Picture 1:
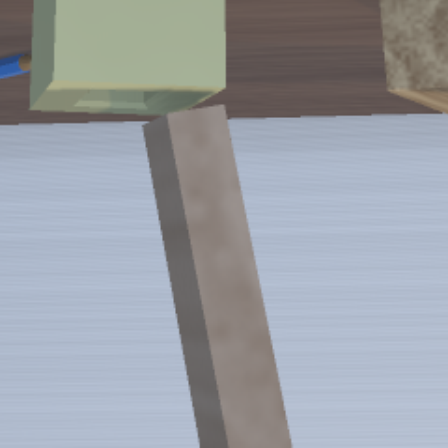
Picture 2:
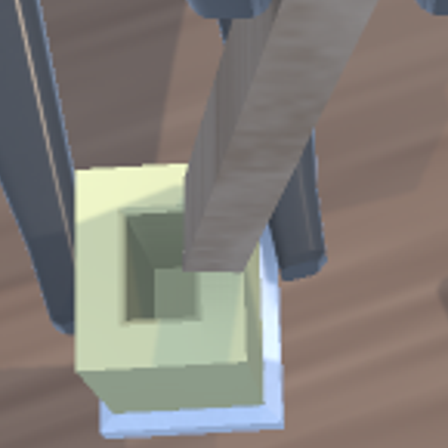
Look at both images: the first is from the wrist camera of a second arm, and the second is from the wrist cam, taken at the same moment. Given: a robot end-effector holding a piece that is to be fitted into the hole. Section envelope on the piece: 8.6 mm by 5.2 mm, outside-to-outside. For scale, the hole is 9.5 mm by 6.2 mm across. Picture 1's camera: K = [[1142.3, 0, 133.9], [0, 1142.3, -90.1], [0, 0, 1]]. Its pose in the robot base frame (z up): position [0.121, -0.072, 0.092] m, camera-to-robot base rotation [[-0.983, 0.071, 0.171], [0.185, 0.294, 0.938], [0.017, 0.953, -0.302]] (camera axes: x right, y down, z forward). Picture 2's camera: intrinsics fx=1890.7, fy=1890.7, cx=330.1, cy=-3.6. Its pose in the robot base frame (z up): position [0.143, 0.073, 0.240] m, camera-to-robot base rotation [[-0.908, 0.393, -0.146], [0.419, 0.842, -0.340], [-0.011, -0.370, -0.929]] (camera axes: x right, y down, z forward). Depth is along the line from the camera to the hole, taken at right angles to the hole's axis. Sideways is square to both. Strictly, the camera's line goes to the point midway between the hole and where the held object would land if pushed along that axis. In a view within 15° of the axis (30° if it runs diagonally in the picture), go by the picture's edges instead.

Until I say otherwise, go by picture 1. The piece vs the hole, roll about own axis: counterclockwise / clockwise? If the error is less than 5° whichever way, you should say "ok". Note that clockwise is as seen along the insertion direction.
ok
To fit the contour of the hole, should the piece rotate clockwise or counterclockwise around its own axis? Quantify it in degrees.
2° counterclockwise
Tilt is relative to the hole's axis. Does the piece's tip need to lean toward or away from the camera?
It needs to lean away from the camera.
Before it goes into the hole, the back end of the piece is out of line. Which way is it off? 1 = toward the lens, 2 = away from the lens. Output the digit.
2
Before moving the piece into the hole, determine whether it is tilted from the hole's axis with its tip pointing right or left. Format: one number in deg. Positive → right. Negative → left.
-11
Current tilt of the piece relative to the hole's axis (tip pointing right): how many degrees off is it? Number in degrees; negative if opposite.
-11
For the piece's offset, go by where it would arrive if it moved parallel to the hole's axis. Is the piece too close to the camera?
Yes.
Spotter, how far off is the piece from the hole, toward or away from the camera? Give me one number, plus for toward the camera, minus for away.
+1.8 mm
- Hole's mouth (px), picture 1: [121, 99]
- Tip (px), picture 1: [181, 115]
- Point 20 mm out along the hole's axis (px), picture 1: [117, 334]
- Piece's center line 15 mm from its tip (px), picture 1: [214, 289]
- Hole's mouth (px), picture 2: [159, 263]
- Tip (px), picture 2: [213, 224]
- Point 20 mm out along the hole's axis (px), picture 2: [127, 202]
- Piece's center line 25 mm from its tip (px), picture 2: [246, 140]
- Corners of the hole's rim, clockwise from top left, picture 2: [123, 213], [193, 209], [196, 315], [124, 319]
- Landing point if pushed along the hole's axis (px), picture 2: [215, 228]
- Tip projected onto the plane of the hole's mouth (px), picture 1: [181, 97]
